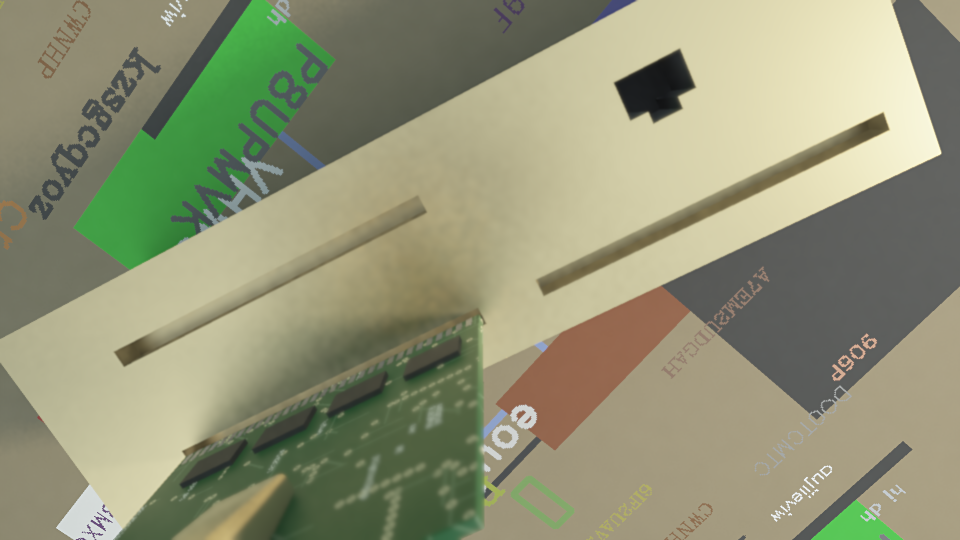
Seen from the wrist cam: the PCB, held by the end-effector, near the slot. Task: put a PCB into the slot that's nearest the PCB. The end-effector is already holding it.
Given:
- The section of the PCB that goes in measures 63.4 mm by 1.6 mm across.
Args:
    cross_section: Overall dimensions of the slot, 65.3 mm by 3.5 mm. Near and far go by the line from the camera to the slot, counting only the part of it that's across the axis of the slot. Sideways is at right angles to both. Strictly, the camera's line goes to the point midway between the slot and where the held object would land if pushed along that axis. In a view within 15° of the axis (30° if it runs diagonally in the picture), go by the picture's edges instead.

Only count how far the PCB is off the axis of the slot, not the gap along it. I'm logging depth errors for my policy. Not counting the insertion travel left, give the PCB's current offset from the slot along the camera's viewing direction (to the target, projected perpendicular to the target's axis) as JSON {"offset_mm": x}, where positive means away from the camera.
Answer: {"offset_mm": -1}

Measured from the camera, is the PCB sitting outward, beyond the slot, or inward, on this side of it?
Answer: Inward

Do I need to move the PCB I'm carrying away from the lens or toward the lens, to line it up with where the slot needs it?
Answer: I need to move it away from the lens.
